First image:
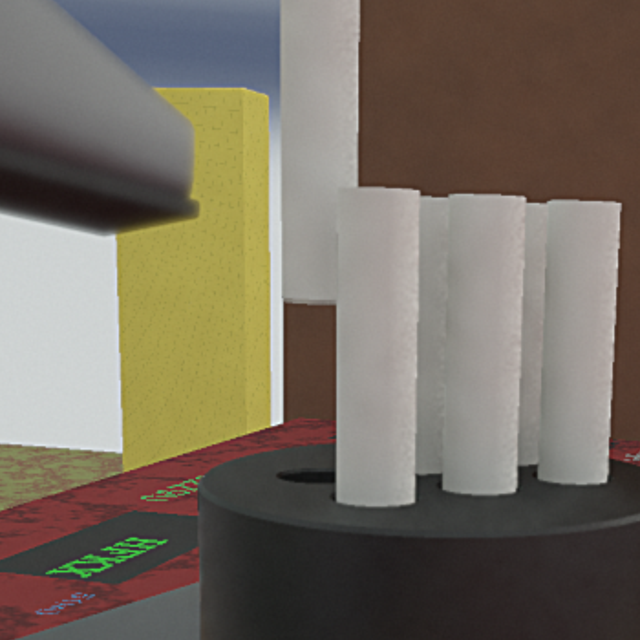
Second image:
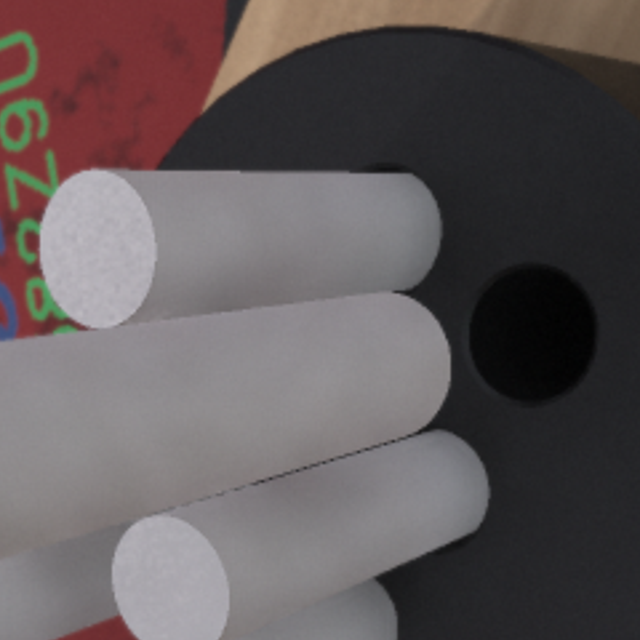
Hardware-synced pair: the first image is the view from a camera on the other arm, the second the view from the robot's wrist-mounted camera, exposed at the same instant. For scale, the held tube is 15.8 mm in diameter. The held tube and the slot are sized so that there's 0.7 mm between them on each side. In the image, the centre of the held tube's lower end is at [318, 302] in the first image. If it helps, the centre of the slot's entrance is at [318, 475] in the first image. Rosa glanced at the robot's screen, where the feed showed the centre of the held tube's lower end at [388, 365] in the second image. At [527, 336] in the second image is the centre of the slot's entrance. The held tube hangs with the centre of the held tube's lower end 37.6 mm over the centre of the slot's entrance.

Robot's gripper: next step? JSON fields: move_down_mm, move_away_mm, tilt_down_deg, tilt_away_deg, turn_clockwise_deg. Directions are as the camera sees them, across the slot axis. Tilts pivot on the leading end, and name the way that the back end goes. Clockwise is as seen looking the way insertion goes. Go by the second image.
{"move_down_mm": 0.0, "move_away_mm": 0.0, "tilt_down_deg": 0, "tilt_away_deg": 0, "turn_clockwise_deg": 0}
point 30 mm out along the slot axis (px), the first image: [318, 338]
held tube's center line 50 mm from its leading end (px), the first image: [319, 56]
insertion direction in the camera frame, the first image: [-0.03, 0.98, 0.20]
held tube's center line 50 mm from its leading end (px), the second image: [88, 430]
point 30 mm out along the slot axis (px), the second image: [420, 359]
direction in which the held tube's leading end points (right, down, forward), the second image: [0.63, -0.24, 0.74]
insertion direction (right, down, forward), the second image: [0.63, -0.24, 0.74]
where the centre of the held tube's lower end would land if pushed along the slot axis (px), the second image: [527, 336]
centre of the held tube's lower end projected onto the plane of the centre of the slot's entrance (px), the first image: [318, 475]
